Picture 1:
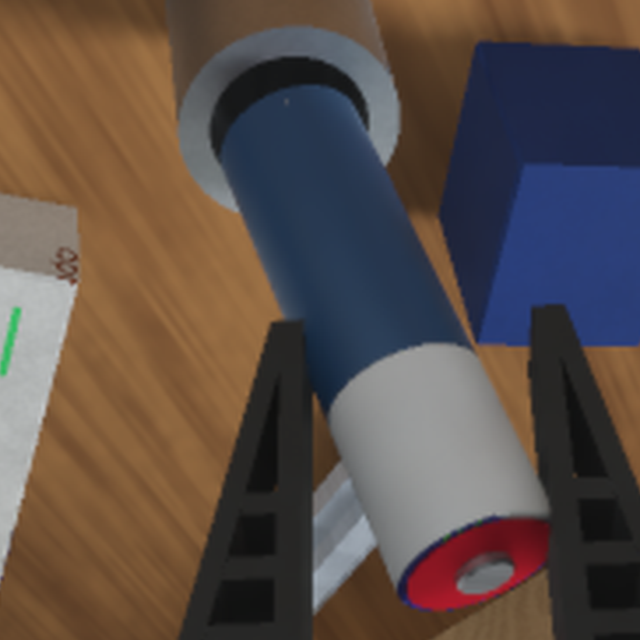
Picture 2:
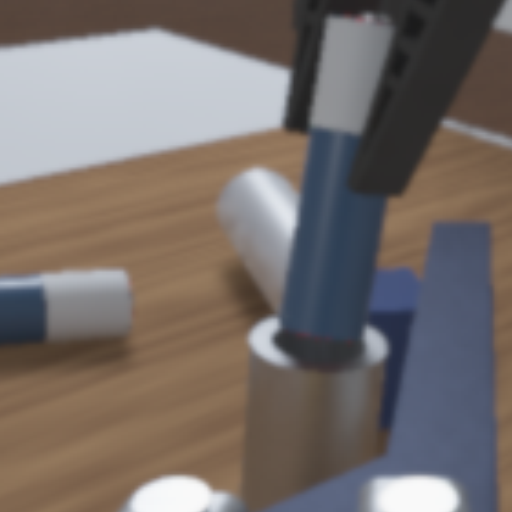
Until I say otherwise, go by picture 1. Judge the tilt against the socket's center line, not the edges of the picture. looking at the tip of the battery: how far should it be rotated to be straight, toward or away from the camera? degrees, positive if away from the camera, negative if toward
+13°

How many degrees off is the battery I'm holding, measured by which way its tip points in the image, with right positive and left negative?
-10°

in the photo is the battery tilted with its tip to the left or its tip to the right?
left
